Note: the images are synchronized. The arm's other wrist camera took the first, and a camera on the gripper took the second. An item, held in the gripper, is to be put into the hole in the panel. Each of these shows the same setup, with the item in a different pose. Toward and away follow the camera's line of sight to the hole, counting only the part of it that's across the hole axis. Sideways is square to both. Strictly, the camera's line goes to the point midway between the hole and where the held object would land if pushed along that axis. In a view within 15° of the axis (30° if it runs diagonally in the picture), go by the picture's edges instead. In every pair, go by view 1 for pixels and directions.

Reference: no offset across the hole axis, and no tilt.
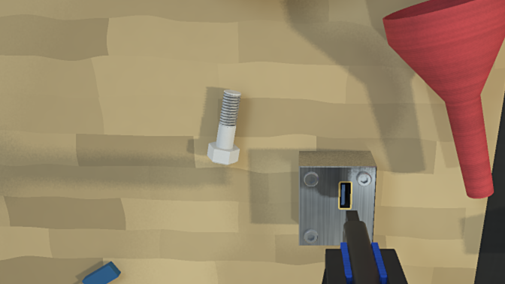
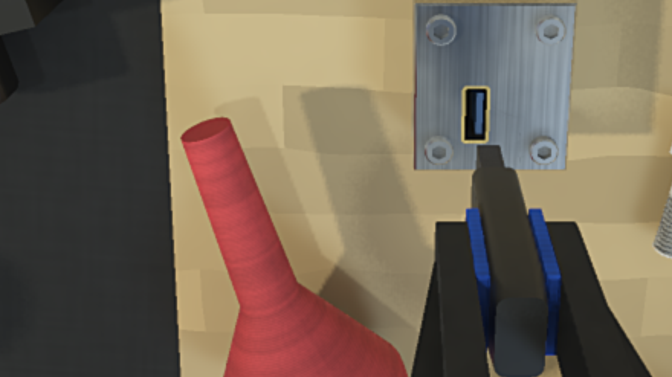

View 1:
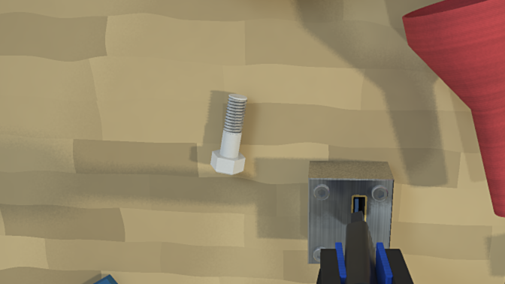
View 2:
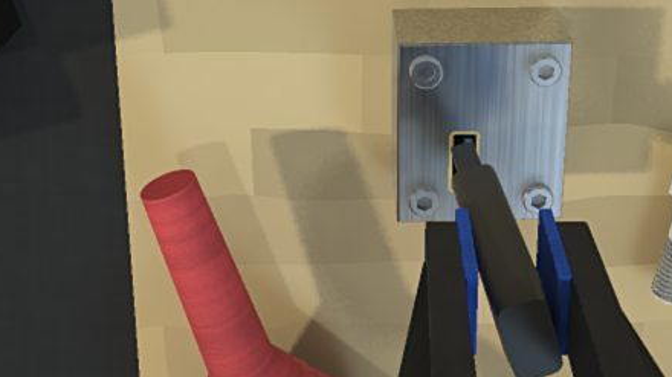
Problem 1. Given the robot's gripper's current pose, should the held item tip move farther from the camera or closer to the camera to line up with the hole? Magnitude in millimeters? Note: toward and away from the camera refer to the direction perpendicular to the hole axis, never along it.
closer, 2.4 mm

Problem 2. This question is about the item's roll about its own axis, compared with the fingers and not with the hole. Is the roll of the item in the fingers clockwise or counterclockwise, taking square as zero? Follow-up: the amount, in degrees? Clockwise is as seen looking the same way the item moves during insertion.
counterclockwise, 16°

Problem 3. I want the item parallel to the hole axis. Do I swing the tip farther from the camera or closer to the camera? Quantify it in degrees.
closer, 1°

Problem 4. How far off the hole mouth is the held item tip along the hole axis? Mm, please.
8.3 mm

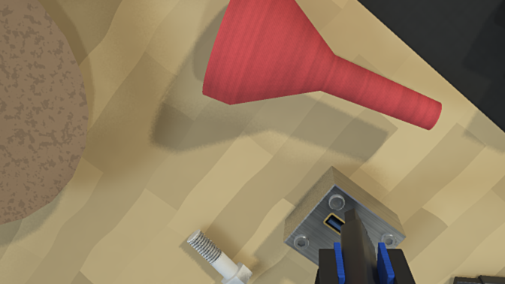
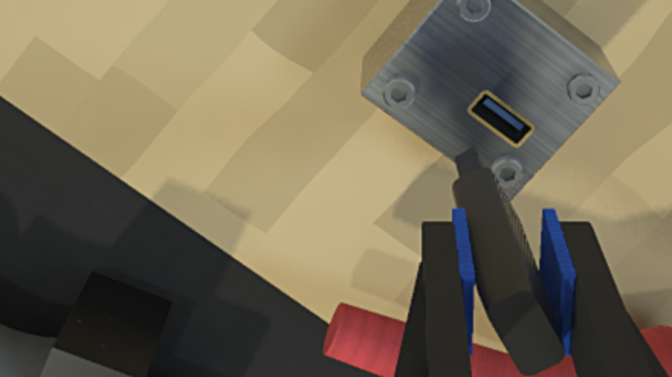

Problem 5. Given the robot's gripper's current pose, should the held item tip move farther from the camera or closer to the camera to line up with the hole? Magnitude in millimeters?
farther, 6.1 mm

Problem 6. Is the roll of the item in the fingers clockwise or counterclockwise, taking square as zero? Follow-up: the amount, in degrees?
counterclockwise, 28°

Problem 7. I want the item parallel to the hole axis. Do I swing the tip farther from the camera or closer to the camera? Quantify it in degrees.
farther, 1°

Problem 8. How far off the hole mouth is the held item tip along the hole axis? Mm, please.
10.7 mm

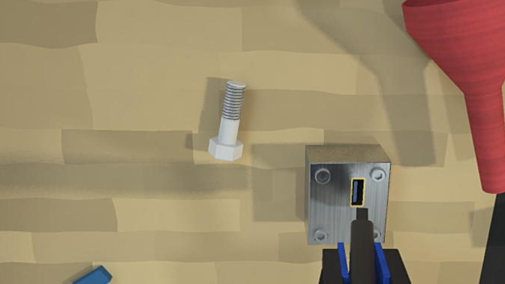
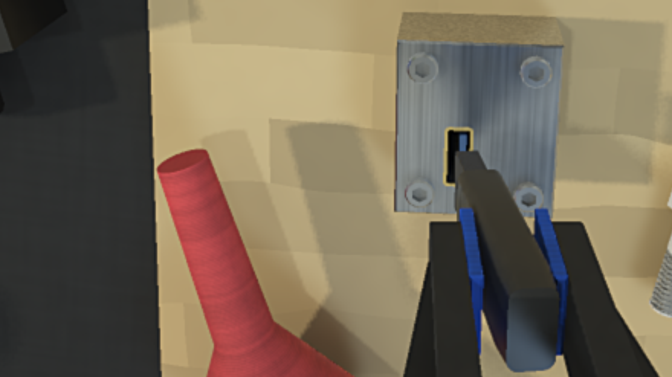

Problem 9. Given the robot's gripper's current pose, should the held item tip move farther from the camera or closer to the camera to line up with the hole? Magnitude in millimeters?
closer, 2.8 mm

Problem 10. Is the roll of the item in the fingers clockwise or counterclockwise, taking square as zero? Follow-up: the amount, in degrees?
0°

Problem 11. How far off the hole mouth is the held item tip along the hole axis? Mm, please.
18.4 mm

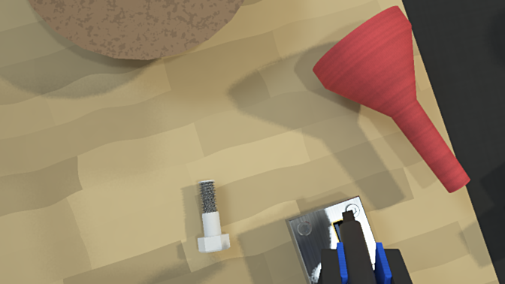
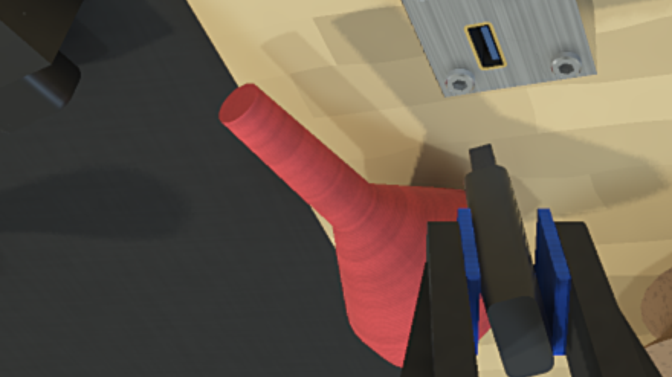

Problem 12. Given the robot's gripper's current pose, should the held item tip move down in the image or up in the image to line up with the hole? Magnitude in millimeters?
down, 5.4 mm

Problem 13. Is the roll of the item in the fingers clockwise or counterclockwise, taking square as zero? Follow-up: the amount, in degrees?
counterclockwise, 17°

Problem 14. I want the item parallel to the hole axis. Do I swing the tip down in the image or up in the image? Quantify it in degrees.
down, 25°

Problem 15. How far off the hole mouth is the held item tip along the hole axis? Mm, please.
28.9 mm
